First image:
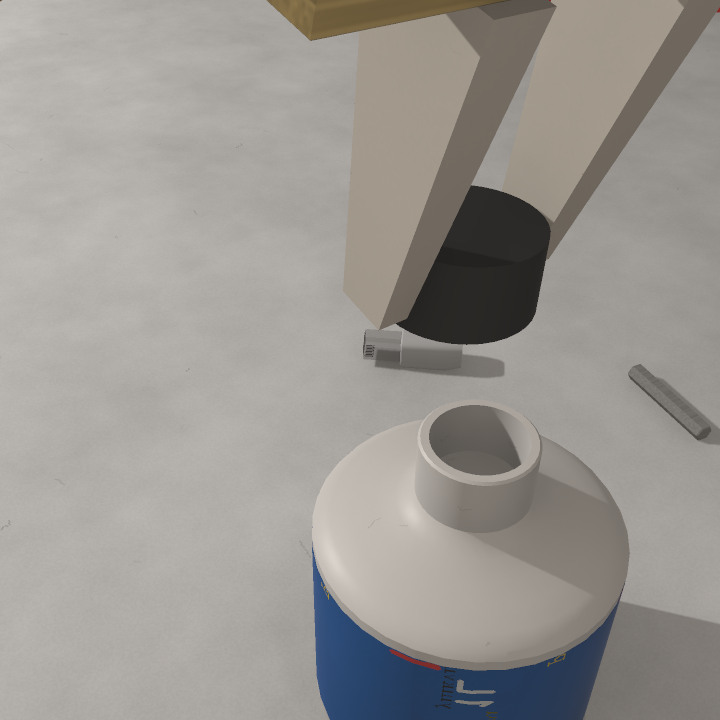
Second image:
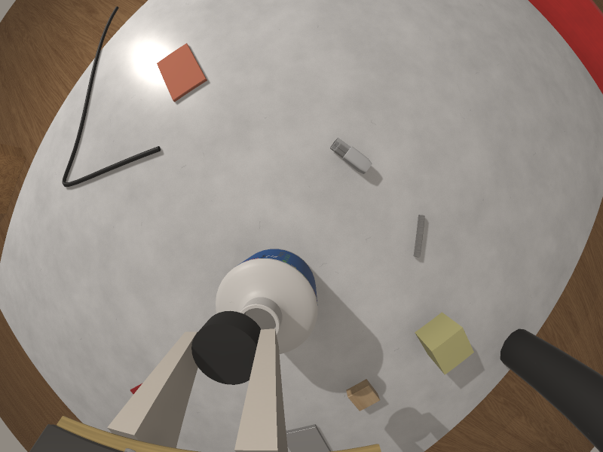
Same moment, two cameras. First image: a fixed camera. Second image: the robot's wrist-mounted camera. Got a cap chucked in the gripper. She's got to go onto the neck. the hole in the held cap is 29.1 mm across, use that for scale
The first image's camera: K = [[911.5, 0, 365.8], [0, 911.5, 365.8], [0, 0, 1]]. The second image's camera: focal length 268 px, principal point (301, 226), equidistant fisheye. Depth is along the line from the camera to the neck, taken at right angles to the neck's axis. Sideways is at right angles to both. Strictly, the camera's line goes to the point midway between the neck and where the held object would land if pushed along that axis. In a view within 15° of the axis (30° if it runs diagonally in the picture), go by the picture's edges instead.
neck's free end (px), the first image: (479, 438)
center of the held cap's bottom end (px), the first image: (455, 298)
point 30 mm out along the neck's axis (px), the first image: (493, 331)
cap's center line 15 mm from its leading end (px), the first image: (464, 232)
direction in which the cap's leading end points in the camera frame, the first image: [-0.05, 0.79, 0.61]
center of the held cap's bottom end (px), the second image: (233, 340)
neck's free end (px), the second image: (257, 324)
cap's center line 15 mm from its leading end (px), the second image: (226, 354)
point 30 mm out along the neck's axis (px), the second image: (247, 346)
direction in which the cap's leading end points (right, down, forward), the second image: [-0.01, -0.03, 1.00]
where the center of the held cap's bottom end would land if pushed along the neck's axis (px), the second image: (248, 315)
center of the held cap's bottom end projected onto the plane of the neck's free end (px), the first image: (443, 430)
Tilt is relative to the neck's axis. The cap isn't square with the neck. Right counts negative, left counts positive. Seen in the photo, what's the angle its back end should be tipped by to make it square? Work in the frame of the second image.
2°
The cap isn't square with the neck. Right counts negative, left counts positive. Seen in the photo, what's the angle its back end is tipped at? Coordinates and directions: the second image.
-2°
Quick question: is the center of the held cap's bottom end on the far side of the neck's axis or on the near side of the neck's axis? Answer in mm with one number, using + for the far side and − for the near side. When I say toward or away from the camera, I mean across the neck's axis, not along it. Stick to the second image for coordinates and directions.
-2.9
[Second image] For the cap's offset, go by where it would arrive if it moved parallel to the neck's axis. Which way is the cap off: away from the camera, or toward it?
toward
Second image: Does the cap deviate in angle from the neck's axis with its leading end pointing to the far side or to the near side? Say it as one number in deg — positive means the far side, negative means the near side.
1
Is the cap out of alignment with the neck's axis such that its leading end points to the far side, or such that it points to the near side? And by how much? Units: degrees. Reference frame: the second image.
far side, 1 degree
